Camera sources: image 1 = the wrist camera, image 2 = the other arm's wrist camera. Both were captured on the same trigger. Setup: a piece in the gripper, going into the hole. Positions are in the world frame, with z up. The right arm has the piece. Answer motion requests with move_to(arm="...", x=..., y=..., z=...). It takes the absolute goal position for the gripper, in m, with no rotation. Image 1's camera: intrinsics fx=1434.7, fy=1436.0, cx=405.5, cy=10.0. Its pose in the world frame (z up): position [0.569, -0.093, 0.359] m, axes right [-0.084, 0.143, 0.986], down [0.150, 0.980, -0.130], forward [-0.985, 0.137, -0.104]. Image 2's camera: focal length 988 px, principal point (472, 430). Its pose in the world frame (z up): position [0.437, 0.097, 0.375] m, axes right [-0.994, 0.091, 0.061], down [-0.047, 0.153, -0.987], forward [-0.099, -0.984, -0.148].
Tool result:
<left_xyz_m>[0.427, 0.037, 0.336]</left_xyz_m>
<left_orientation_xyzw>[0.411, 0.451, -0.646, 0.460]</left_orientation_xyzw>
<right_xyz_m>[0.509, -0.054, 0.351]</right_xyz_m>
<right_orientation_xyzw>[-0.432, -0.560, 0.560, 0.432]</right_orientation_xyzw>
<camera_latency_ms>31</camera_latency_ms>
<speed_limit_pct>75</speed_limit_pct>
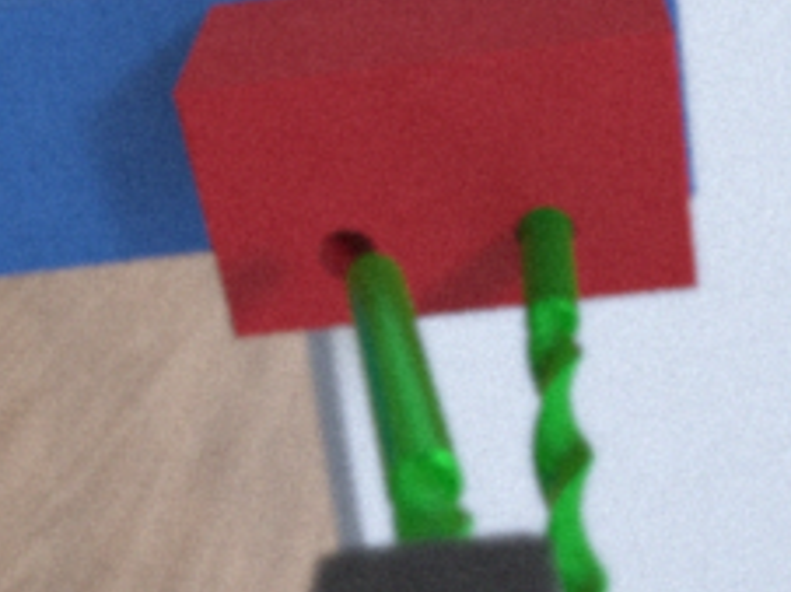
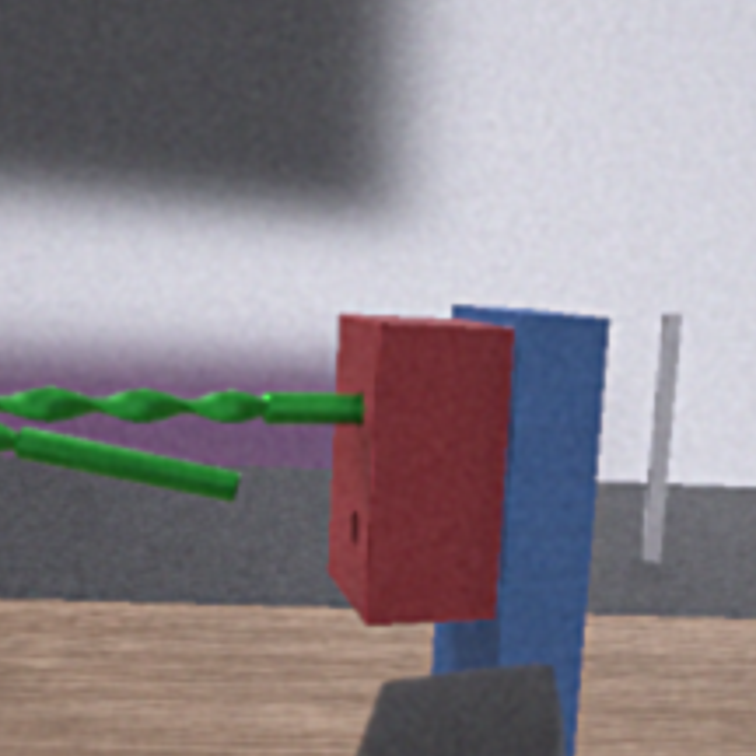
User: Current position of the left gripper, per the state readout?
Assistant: [0.427, 0.037, 0.336]

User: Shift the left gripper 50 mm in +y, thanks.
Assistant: move_to(arm="left", x=0.427, y=0.087, z=0.336)
